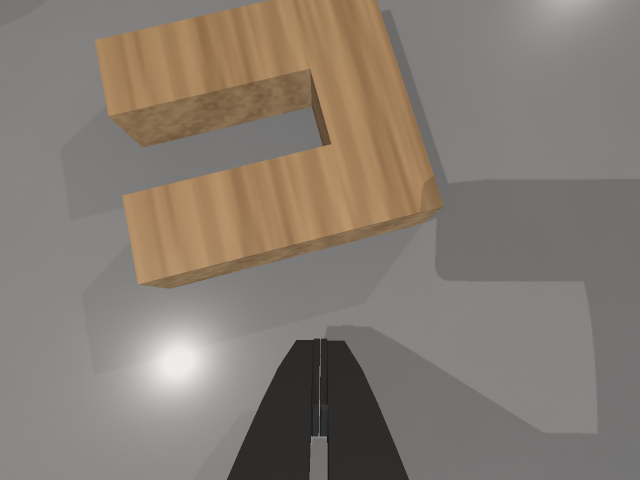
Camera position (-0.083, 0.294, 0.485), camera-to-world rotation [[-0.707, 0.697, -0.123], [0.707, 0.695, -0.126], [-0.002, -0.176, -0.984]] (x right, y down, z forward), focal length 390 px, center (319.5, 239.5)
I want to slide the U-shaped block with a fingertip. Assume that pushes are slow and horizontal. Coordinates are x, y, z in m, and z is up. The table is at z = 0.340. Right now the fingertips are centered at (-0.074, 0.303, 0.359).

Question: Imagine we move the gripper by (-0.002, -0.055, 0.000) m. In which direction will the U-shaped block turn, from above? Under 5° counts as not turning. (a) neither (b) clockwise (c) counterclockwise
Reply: b

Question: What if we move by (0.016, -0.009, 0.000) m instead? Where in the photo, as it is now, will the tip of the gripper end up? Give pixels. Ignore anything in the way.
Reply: (262, 369)

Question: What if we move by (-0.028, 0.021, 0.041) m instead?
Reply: (482, 349)

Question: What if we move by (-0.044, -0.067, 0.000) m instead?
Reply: (272, 118)

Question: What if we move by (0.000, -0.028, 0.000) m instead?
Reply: (257, 287)
